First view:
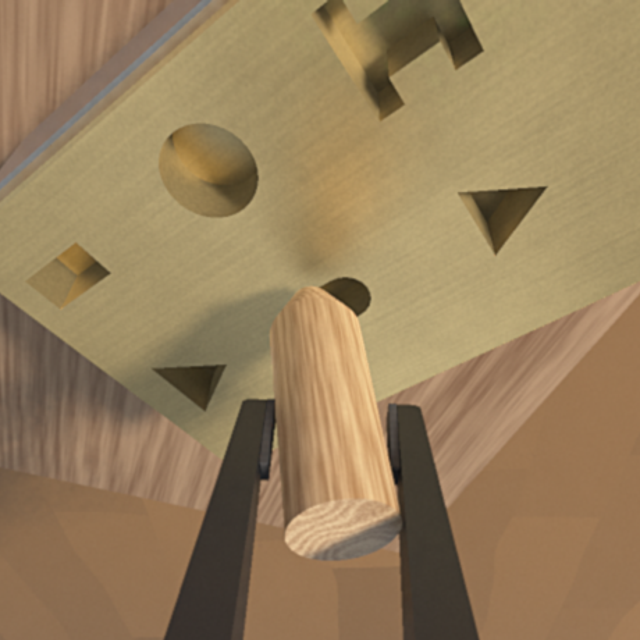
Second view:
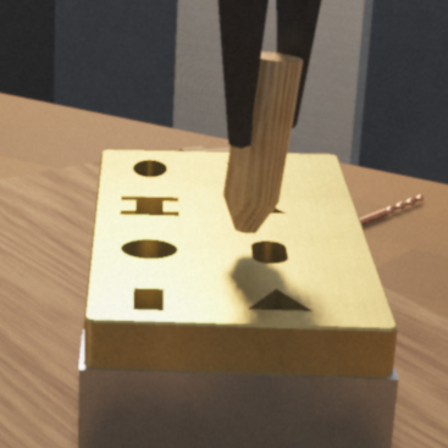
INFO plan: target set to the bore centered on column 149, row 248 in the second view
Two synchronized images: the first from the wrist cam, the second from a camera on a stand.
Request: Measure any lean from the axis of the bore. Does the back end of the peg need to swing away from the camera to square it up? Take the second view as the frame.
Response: No

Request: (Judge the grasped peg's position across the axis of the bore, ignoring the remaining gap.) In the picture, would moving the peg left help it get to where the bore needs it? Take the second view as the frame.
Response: Yes

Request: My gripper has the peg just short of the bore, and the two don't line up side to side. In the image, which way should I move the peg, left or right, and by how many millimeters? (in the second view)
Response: Left, 31.4 mm

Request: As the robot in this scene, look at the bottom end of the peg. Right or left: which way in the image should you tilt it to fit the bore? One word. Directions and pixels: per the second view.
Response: right
